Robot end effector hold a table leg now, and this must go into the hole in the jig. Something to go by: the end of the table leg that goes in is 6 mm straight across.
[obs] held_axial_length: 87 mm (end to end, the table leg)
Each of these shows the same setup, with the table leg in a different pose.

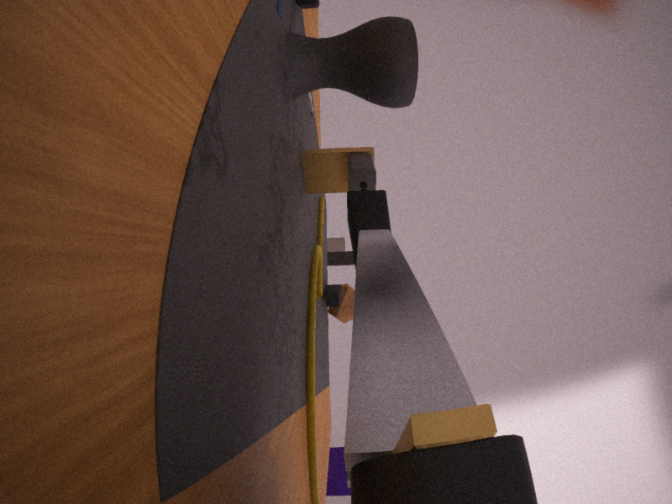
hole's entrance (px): [363, 185]
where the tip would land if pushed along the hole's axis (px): [362, 185]
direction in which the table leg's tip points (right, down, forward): [0.00, -0.65, 0.76]

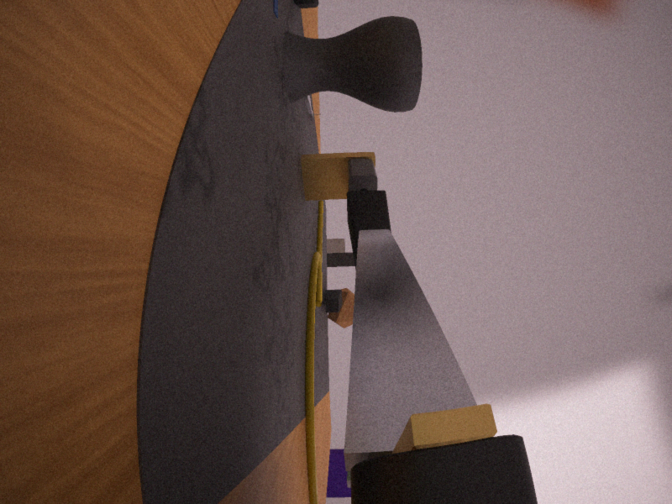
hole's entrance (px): [363, 192]
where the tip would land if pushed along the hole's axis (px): [363, 192]
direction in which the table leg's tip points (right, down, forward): [0.00, -0.65, 0.76]

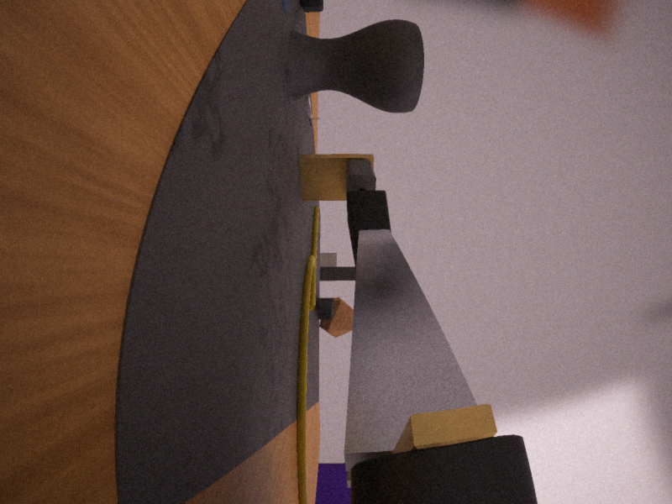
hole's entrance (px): [362, 192]
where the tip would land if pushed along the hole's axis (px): [363, 191]
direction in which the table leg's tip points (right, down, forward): [0.00, -0.65, 0.76]

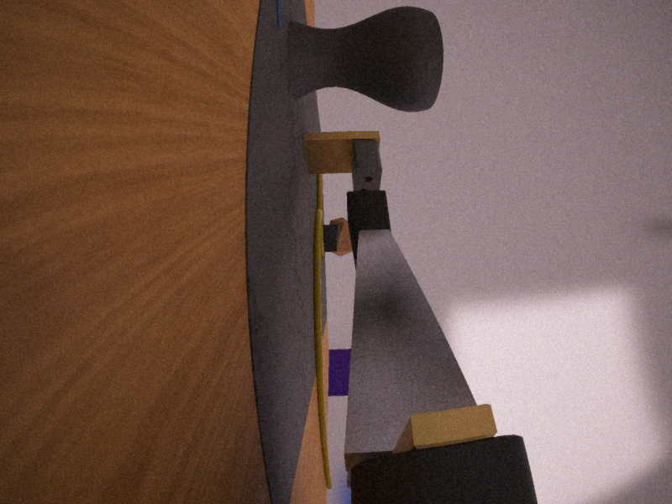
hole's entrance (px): [368, 179]
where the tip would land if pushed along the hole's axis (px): [362, 180]
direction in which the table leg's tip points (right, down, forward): [0.00, -0.65, 0.76]

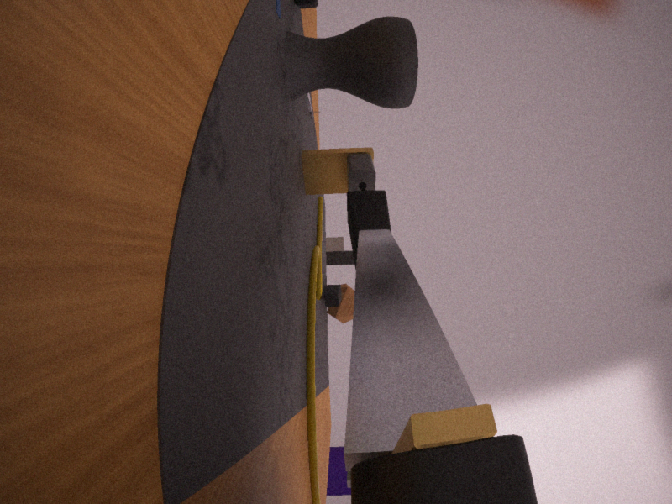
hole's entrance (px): [362, 185]
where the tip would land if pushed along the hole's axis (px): [362, 186]
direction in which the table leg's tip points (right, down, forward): [0.00, -0.65, 0.76]

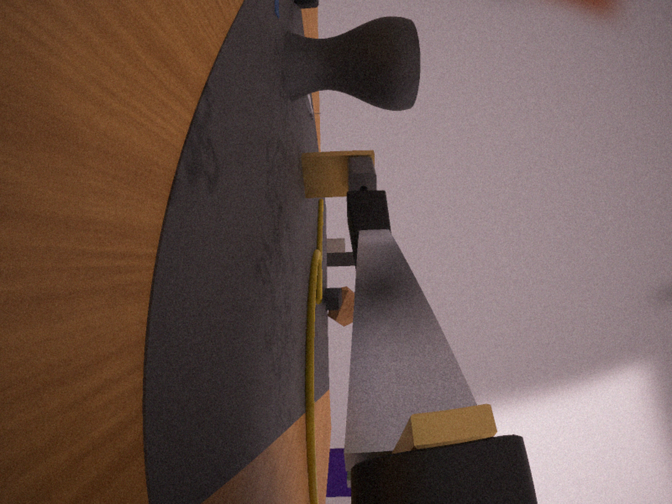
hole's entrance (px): [363, 189]
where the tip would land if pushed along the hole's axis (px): [363, 189]
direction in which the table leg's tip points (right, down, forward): [-0.01, -0.65, 0.76]

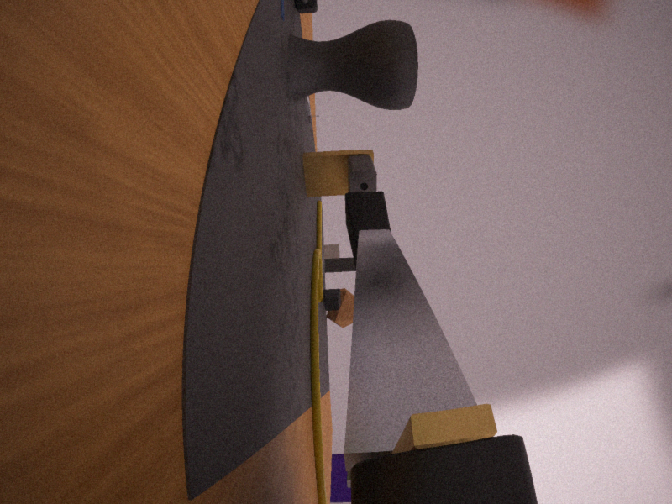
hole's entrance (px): [363, 186]
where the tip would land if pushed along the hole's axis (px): [359, 186]
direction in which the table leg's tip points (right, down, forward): [-0.03, -0.63, 0.77]
